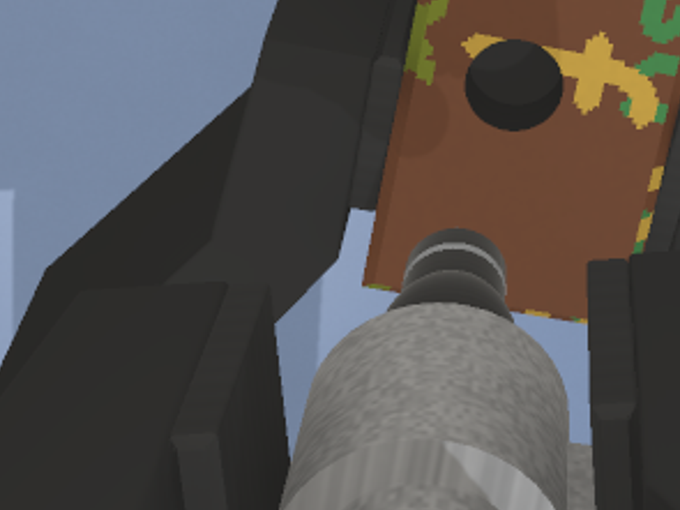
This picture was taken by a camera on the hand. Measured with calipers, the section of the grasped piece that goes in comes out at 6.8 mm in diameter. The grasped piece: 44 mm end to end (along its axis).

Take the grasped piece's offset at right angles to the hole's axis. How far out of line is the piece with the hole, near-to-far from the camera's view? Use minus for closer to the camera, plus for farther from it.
+9.2 mm

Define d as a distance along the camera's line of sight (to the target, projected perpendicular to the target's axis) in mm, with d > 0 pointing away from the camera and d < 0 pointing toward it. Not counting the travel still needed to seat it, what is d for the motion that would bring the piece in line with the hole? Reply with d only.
-9.2

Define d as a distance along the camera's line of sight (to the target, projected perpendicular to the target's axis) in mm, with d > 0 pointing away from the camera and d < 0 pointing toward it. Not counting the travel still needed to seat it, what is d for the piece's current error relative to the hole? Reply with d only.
9.2

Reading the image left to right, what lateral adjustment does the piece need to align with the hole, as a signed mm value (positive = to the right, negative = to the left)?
+2.6 mm
